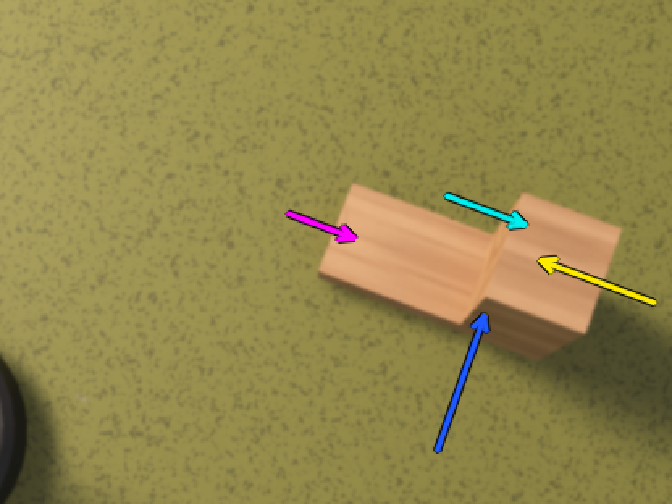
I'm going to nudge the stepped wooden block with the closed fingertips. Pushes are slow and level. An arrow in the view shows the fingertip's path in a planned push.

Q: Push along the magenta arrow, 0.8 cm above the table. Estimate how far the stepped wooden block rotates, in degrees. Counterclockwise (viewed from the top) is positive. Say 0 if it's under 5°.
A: 0
